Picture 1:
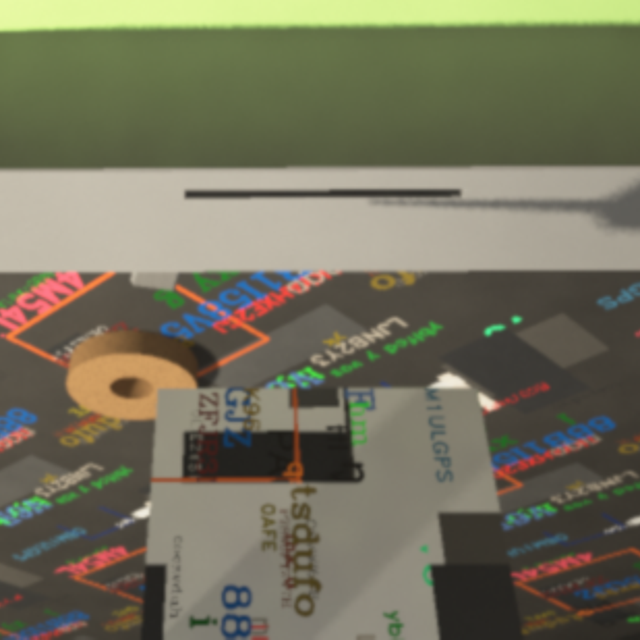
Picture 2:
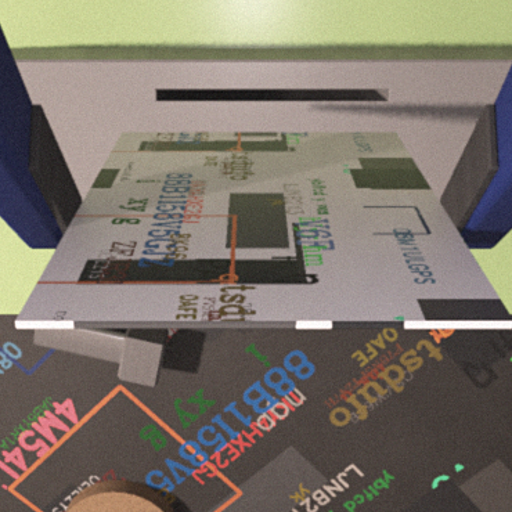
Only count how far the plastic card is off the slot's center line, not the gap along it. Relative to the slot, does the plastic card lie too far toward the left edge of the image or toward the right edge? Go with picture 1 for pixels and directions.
It lies too far toward the left edge.
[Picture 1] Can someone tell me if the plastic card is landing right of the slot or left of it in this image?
It's landing left of it.
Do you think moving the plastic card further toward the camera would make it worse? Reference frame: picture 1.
No
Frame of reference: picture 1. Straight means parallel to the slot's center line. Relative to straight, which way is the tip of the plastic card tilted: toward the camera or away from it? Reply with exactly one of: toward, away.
toward
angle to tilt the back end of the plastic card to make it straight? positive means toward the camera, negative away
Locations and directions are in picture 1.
+5°
